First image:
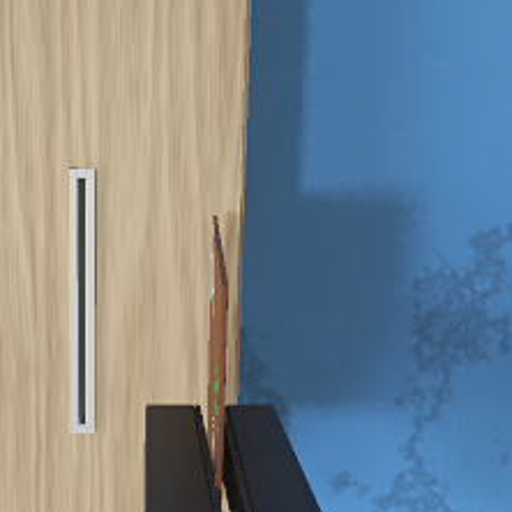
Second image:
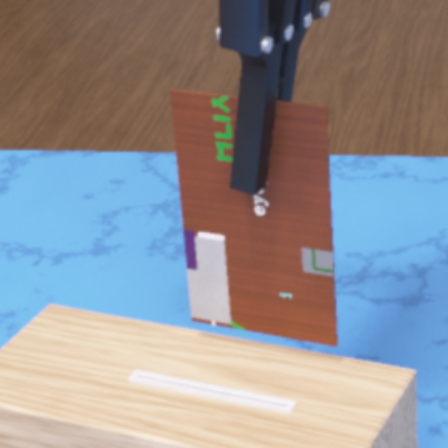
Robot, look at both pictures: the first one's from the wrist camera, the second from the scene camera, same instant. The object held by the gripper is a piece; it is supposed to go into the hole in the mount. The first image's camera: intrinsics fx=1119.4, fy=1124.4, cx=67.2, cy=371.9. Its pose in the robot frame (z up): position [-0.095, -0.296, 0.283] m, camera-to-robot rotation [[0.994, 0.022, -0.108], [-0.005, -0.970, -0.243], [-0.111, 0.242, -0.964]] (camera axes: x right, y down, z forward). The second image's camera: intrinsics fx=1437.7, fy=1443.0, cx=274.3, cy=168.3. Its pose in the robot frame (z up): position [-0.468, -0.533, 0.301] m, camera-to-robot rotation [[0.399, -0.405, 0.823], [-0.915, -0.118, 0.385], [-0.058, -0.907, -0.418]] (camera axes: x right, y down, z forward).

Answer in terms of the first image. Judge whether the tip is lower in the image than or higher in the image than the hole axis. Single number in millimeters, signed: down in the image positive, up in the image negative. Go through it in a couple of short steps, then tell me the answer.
Tip at (211, 343), hole at (81, 304)
Gap along the axis ≈ 6.0 mm
Pushed straight in, it lands at (210, 337)
Its miss has a component of 29.3 px down in the image
Scale that way ≈ 4.5 px/mm
Offset = 29.3 / 4.5 = 6.5 mm
Answer: 6.5

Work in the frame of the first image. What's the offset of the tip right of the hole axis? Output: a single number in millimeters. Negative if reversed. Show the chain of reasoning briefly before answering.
Tip at (211, 343), hole at (81, 304)
Gap along the axis ≈ 6.0 mm
Pushed straight in, it lands at (210, 337)
Its miss has a component of 129.5 px right
Scale that way ≈ 4.57 px/mm
Offset = 129.5 / 4.57 = 28.3 mm
Answer: 28.3
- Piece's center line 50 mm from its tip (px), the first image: (215, 407)
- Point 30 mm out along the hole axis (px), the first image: (66, 333)
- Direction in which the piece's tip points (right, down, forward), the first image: [0.11, -0.24, 0.96]
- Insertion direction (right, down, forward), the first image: [0.11, -0.24, 0.96]
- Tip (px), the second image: (263, 333)
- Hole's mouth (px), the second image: (210, 389)
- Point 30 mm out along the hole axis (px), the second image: (203, 309)
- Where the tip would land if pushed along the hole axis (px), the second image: (264, 348)
